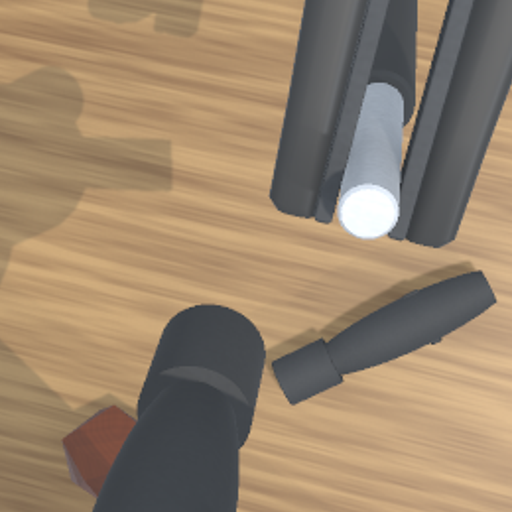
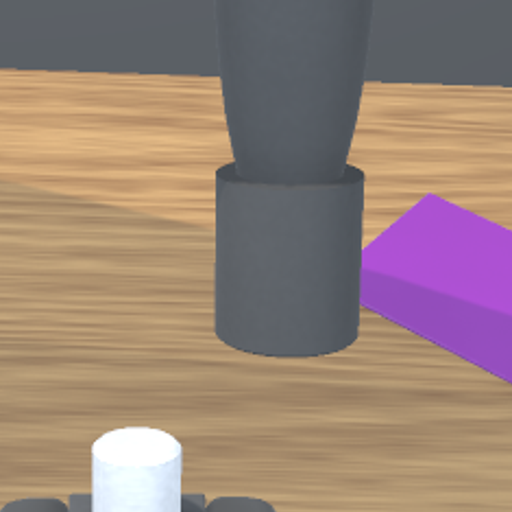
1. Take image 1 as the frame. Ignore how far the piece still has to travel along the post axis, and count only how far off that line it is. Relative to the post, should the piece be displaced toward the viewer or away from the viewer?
Toward the viewer
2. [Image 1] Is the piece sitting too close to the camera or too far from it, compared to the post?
Too far
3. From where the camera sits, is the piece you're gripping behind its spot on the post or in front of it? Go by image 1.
Behind
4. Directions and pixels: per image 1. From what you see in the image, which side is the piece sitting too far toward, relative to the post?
The left
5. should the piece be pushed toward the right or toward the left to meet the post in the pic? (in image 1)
toward the right
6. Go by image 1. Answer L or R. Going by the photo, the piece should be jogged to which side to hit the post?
R
